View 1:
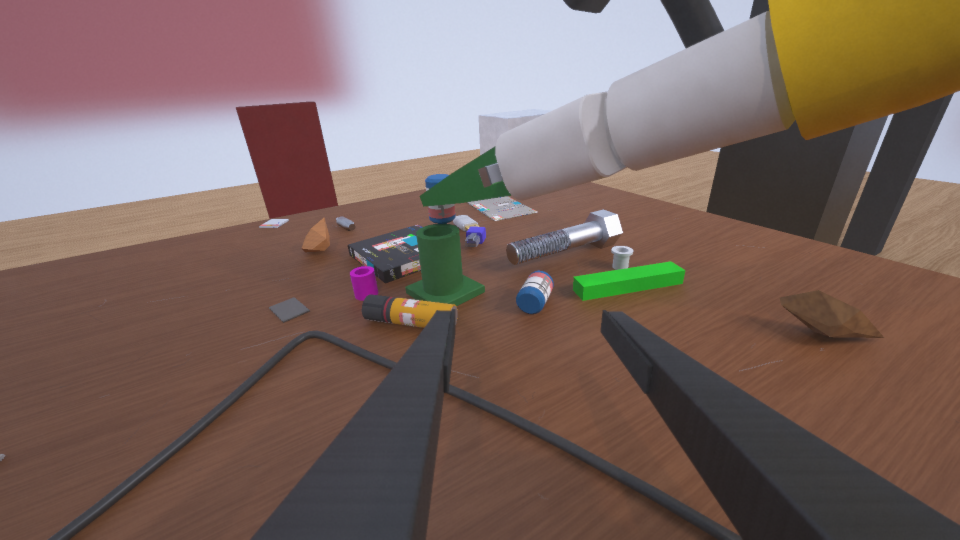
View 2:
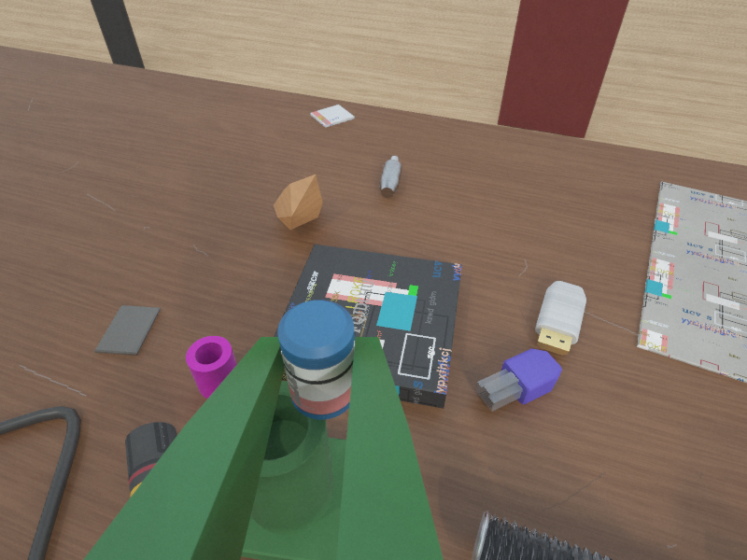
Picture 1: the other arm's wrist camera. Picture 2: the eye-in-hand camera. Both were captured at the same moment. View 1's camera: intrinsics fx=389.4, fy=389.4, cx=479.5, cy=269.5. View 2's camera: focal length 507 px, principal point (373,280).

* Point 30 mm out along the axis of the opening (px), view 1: (433,190)
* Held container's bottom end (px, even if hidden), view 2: (324,393)
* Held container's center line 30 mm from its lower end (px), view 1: (439,181)
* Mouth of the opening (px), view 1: (437,230)

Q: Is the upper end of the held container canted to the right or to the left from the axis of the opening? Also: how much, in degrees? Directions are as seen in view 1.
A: 0°
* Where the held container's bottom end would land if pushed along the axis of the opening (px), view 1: (442,222)
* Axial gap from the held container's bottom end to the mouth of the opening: 2 mm
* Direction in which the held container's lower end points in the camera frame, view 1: [0.05, 0.89, 0.45]
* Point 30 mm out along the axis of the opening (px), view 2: (256,365)
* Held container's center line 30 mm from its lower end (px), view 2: (316,332)
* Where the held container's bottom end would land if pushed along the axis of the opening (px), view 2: (324,396)

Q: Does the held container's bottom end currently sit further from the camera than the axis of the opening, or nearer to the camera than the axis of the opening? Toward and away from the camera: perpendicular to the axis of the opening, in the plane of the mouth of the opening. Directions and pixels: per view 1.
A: Further

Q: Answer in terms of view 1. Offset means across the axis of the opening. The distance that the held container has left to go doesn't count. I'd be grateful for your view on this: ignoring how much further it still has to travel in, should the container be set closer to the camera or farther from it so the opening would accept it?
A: closer
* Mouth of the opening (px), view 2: (272,424)
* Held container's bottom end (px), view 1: (442,220)

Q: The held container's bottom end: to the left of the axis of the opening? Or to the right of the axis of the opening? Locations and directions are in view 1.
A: Right

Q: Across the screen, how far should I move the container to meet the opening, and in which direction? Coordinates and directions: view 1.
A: 4 mm to the left
